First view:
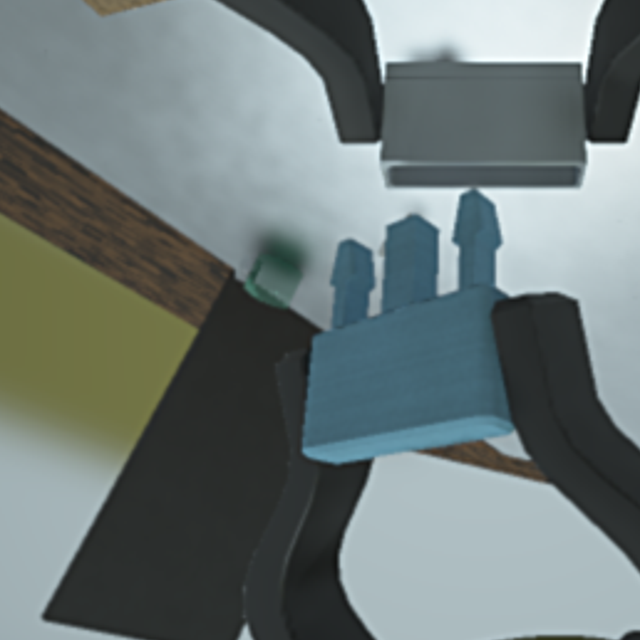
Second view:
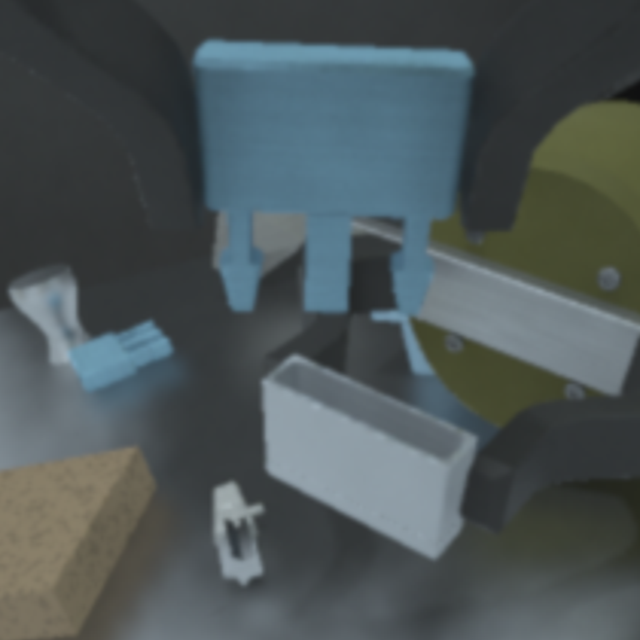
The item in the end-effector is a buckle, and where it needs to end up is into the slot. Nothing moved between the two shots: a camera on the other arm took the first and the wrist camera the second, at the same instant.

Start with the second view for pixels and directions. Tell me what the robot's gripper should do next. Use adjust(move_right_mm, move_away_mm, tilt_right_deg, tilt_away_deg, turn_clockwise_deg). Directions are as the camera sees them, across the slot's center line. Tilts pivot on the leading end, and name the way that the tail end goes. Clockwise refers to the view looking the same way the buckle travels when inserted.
adjust(7.8, -11.8, -1, -2, 35)
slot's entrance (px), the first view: (483, 176)
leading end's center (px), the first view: (413, 224)
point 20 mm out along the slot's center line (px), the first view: (483, 268)
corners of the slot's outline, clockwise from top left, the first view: (385, 165), (581, 165), (576, 186), (390, 186)
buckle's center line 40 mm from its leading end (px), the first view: (403, 436)
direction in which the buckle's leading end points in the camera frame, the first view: [0.00, -0.93, 0.38]
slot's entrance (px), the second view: (366, 406)
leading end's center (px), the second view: (325, 303)
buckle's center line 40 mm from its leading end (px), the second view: (334, 65)
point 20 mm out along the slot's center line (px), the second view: (371, 312)
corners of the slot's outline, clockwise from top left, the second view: (270, 378), (295, 358), (469, 436), (446, 461)
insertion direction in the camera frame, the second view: [-0.02, 0.70, 0.71]
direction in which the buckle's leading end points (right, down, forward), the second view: [-0.04, 0.73, 0.68]
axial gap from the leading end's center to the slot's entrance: 14 mm
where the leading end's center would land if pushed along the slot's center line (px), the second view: (325, 365)
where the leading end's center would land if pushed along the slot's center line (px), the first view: (415, 160)
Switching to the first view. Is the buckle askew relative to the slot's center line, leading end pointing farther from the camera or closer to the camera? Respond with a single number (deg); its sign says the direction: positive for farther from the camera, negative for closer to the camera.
2
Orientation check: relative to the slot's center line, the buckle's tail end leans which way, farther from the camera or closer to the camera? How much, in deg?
closer, 2°
